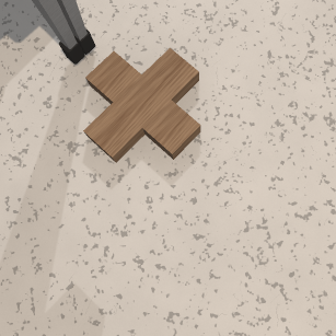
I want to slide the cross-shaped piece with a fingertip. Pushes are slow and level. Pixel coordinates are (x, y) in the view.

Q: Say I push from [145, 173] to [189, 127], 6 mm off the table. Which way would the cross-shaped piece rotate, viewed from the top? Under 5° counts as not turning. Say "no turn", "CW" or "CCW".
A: CCW
